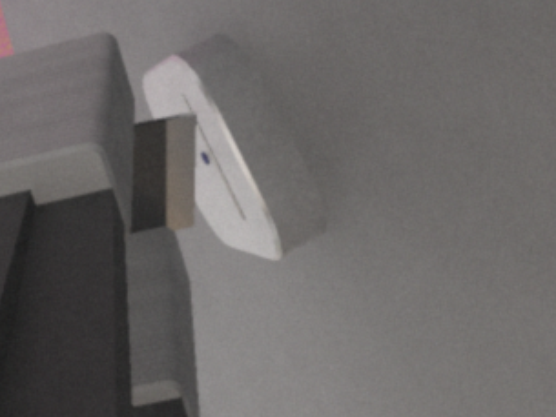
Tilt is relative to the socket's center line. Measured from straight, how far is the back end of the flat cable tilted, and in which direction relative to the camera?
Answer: 7°, toward the camera

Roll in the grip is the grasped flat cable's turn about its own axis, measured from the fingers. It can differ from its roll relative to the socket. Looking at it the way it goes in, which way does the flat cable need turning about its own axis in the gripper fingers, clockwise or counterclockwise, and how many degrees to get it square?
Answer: 11° counterclockwise

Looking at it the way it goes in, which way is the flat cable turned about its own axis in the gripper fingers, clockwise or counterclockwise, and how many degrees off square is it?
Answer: 11° clockwise

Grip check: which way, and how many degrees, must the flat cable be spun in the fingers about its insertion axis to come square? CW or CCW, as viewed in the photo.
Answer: CCW 11°

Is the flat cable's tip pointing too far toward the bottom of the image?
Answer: Yes

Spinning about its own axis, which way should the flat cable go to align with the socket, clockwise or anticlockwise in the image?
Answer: It should go anticlockwise.

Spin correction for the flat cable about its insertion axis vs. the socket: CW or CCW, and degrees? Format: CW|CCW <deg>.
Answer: CCW 36

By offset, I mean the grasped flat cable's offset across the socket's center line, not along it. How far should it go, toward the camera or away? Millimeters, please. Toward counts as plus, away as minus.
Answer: -4.4 mm

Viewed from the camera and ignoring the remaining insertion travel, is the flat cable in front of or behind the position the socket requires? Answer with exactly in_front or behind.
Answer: in_front

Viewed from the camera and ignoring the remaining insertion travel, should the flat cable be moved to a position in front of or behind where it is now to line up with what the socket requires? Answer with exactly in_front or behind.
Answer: behind
